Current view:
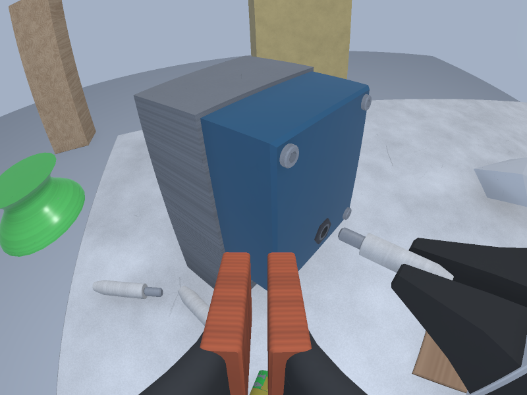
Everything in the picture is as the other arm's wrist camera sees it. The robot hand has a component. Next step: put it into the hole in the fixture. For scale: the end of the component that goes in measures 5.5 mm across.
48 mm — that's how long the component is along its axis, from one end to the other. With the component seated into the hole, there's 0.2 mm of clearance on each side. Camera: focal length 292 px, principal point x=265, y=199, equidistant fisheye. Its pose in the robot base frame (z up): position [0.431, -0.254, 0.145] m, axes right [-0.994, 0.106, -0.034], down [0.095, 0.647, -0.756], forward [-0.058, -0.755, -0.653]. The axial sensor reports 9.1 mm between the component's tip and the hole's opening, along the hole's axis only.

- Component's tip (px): x=340, y=232
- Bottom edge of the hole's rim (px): x=321, y=237
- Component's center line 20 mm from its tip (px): x=385, y=253
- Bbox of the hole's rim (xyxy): [320, 226, 327, 237]
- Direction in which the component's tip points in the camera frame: [-0.76, -0.35, 0.55]
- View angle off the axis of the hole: 72.9°
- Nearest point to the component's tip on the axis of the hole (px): x=341, y=241
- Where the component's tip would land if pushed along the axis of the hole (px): x=321, y=223
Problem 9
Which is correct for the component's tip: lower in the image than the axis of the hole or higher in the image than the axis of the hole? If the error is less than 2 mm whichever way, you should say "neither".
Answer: Higher
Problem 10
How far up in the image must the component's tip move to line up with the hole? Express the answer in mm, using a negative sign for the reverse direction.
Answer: -2.8
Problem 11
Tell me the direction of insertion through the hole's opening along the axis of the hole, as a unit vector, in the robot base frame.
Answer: [0.69, -0.72, 0.00]
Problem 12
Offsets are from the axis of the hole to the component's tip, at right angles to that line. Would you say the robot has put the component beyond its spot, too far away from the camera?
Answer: No
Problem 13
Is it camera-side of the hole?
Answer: Yes.
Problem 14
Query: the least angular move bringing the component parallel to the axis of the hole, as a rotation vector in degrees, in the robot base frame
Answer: [-3, -3, 0]
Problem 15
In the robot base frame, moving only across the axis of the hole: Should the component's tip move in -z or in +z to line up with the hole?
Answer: -z
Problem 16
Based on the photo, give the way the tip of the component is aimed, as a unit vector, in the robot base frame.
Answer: [0.69, -0.72, -0.07]
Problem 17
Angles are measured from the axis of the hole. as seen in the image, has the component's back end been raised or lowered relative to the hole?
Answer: it's been raised.
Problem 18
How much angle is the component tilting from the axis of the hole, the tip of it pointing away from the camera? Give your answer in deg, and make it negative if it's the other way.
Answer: 3.0
